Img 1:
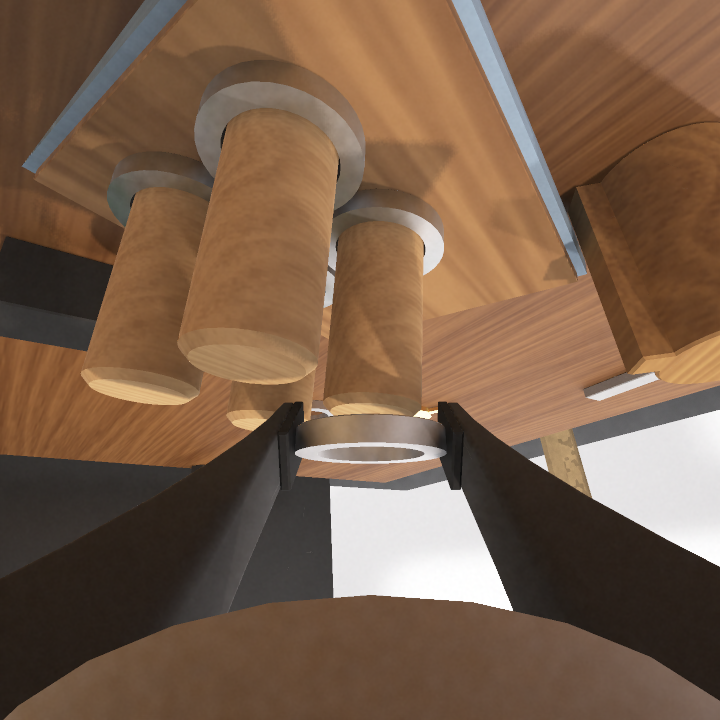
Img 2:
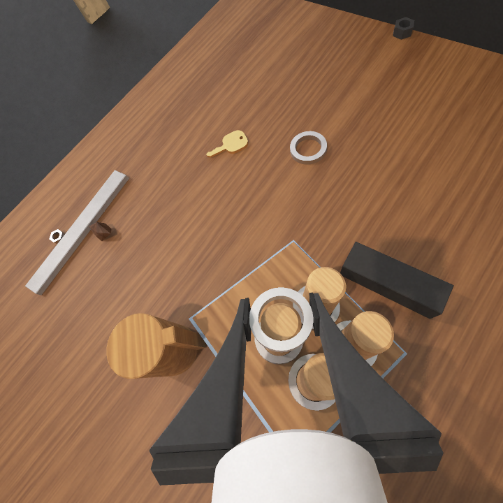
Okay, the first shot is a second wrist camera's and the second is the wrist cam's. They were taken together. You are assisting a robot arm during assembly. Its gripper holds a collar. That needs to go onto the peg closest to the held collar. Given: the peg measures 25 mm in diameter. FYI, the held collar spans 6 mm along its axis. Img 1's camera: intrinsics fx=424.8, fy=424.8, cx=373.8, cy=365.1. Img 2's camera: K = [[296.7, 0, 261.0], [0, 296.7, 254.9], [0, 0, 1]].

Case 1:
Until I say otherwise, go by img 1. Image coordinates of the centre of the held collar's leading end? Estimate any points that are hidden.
x=370, y=430
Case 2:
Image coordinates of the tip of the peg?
x=371, y=414
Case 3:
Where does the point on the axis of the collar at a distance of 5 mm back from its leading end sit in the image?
x=370, y=450
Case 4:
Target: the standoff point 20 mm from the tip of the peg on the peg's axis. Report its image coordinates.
x=367, y=496
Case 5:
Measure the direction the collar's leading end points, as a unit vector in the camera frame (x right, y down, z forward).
[0.00, -0.94, 0.33]
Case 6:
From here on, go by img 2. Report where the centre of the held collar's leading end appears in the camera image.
x=281, y=320
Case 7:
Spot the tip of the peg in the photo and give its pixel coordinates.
x=280, y=322
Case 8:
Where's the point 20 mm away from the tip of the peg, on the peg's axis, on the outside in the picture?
x=282, y=313
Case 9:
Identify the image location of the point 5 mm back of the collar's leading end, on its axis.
x=281, y=318
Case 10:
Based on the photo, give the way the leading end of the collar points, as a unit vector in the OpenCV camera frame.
[0.08, 0.45, 0.89]
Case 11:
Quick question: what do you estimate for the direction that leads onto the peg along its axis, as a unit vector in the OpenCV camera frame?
[0.03, 0.44, 0.90]
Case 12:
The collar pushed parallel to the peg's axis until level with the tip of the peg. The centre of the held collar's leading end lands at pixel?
x=280, y=321
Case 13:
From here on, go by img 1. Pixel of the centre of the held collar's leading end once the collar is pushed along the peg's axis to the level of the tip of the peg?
x=371, y=414
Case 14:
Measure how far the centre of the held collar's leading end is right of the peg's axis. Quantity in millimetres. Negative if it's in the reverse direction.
0.0
